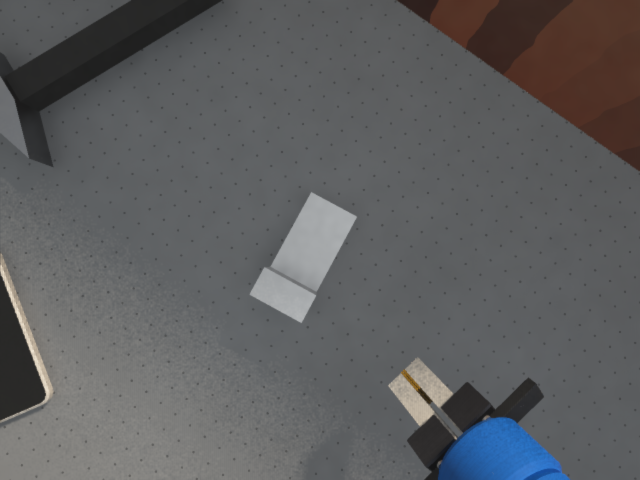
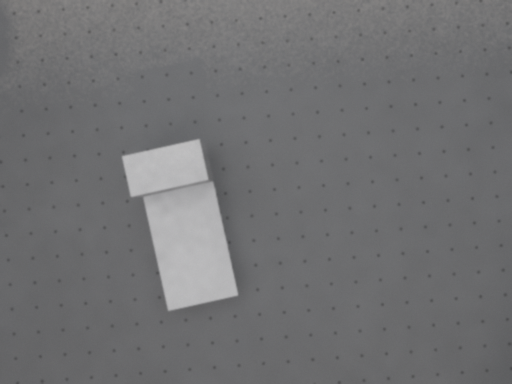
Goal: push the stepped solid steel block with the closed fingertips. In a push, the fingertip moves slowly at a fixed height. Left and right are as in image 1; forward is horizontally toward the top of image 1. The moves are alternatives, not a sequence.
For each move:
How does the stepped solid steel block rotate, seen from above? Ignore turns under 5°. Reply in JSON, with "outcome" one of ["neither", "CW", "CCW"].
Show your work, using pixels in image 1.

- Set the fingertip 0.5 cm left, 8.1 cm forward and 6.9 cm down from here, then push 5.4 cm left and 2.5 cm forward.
Center of mass: [297, 271]
Path: [384, 262] to [324, 233]
Looking along the push, its line passes 4.0 cm right of the center of mass.
Pushing on the right turns it counterclockwise.
Answer: {"outcome": "CCW"}

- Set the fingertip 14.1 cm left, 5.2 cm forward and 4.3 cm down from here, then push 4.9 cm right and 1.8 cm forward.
Center of mass: [297, 271]
Path: [224, 297] to [284, 275]
Looking along the push, its line passes 0.1 cm left of the center of mass.
The fingertip meets that side 49° from head-on, so it slides along it, and the force ends up right of the center of mass.
That turns it counterclockwise.
Answer: {"outcome": "CCW"}
